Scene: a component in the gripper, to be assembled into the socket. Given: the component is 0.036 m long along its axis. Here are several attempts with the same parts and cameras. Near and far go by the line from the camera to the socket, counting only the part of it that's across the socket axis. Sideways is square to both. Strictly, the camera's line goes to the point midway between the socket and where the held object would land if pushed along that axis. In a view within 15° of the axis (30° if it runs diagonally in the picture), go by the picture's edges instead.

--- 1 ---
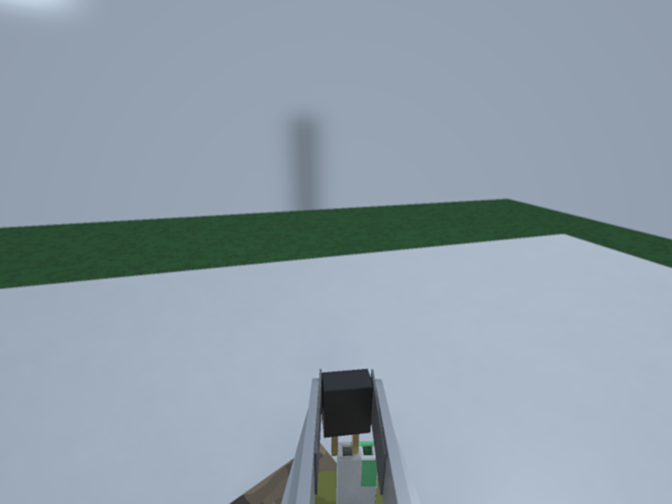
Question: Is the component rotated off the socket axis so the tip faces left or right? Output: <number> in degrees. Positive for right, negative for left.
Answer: 0
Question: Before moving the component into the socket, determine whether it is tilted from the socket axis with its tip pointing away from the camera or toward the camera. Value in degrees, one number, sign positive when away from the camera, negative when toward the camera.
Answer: 0
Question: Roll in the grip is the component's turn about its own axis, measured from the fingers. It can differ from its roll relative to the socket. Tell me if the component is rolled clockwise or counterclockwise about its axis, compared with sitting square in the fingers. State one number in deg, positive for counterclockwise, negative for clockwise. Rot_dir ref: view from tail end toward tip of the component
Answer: 7
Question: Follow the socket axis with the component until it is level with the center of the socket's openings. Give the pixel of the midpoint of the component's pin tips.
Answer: (344, 452)
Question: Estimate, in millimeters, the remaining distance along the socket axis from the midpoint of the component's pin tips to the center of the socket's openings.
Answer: 0.2 mm

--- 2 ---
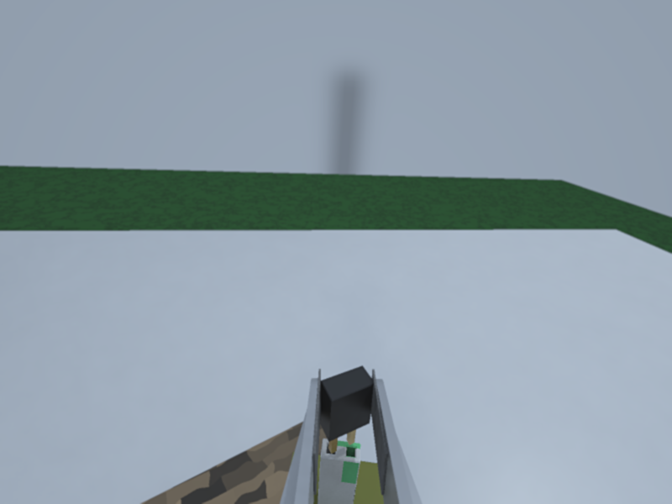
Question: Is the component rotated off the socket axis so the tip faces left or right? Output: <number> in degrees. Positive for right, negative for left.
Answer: 0
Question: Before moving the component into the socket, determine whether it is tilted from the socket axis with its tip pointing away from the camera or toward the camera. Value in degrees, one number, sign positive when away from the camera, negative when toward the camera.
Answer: -1
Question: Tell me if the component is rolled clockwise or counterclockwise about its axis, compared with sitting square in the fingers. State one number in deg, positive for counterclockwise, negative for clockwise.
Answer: 26
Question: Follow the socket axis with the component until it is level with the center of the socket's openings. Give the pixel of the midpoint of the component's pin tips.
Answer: (341, 451)
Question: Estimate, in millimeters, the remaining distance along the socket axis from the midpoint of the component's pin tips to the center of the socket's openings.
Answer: 4.0 mm

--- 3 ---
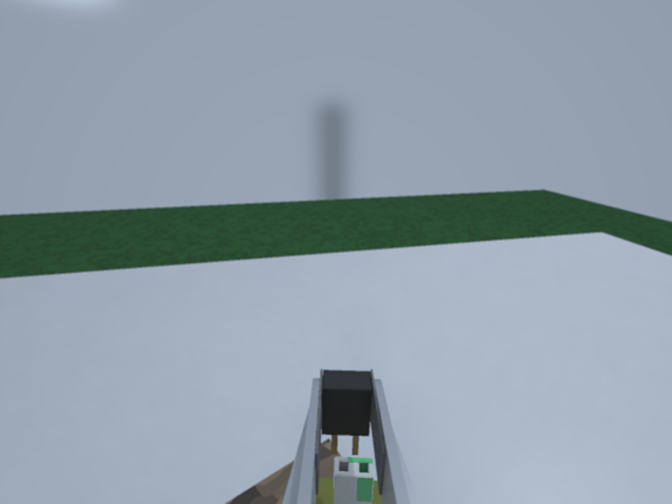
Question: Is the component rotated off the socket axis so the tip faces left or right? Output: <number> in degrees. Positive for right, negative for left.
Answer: -1
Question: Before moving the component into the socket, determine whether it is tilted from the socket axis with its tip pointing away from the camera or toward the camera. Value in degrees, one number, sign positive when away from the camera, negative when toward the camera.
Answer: -2
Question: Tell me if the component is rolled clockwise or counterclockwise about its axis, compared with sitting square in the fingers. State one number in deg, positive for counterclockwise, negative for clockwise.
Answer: -2
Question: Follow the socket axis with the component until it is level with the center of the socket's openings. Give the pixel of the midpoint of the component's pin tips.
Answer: (344, 466)
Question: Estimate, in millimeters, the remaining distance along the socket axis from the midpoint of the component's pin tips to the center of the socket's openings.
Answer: 8.9 mm

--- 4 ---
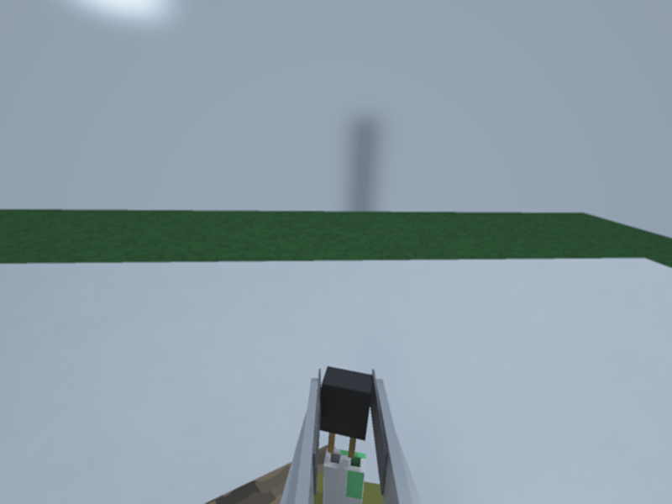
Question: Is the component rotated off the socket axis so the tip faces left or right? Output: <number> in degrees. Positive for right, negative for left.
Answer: -2
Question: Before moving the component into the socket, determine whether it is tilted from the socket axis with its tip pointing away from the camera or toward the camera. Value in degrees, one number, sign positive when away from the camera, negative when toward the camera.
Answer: -1
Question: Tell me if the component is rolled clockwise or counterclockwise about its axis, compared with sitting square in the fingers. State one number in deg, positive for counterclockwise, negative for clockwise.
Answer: -12
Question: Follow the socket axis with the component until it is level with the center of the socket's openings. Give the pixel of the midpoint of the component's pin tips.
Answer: (340, 458)
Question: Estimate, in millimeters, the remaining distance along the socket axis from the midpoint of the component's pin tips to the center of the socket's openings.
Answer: 3.1 mm

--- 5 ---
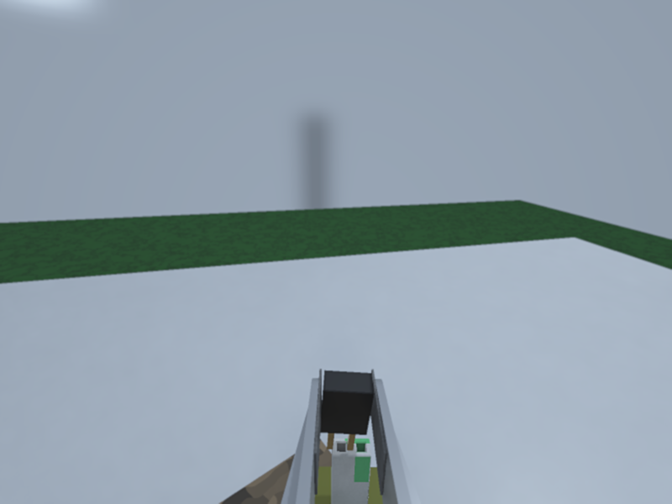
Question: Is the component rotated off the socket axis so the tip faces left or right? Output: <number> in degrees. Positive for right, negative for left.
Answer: -4
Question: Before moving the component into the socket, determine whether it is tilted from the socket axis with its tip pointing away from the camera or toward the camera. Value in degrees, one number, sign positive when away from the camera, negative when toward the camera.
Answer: 4
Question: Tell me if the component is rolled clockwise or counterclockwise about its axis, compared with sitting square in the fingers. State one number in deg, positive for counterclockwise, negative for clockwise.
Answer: 0
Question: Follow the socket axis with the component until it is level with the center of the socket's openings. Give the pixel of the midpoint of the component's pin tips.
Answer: (339, 452)
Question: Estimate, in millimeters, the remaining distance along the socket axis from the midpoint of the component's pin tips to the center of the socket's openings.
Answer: 3.2 mm

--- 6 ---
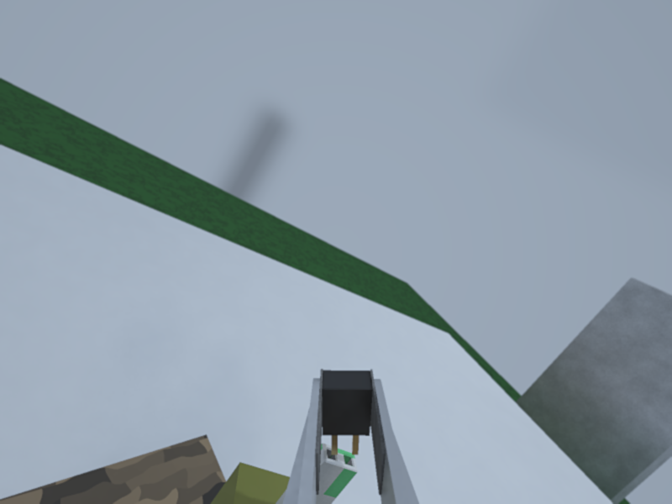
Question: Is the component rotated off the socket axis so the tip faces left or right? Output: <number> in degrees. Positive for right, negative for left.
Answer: 23
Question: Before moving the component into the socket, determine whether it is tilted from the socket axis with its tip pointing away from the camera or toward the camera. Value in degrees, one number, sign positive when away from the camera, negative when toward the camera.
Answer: 24
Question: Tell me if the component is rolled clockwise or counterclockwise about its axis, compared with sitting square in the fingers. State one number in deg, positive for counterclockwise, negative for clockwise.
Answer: 0
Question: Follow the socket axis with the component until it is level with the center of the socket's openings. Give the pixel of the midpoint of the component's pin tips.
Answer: (340, 457)
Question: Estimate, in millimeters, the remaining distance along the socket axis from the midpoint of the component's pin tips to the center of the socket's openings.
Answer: 3.0 mm

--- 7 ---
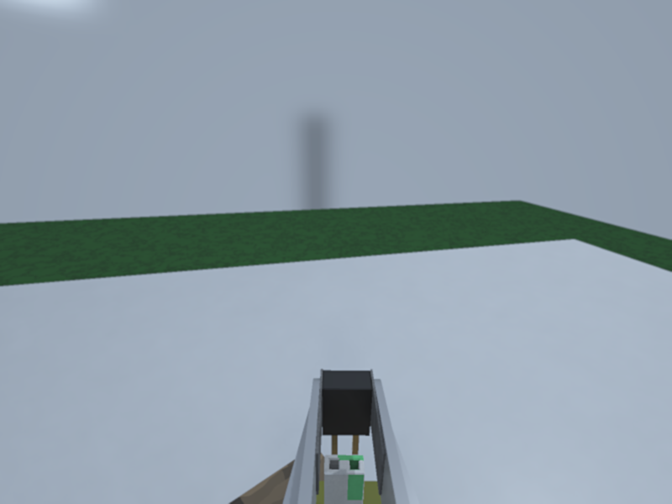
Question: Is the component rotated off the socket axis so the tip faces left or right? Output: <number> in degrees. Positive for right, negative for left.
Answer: 0
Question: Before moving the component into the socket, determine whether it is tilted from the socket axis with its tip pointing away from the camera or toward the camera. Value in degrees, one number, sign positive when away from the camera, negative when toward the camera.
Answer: 0
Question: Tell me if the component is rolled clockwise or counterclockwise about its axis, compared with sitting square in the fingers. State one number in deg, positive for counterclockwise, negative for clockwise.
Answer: 0
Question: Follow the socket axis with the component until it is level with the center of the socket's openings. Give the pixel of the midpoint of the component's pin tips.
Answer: (344, 463)
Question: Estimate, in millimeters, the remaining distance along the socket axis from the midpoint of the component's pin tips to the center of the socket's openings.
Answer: 6.8 mm

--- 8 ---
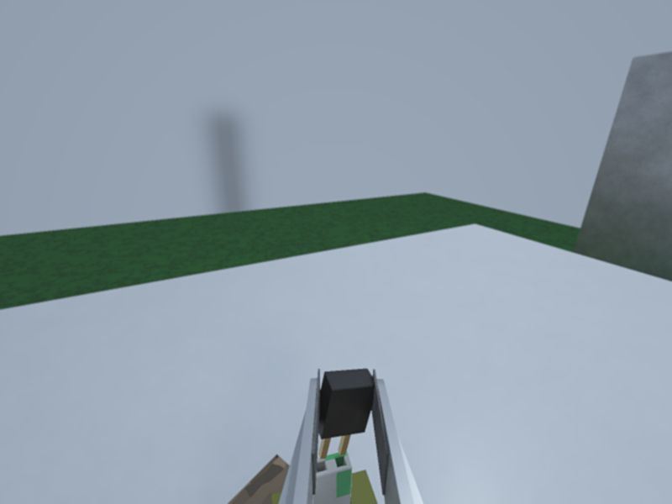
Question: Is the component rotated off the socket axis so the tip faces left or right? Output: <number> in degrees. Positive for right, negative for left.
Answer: -10
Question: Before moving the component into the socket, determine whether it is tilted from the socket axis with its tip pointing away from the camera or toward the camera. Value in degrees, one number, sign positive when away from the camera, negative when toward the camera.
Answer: -3
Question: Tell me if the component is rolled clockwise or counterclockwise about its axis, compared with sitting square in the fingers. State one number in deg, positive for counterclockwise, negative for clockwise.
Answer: 19
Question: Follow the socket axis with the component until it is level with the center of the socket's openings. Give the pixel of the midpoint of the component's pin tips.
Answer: (331, 467)
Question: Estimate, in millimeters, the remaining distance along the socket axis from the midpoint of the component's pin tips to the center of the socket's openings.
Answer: 7.7 mm
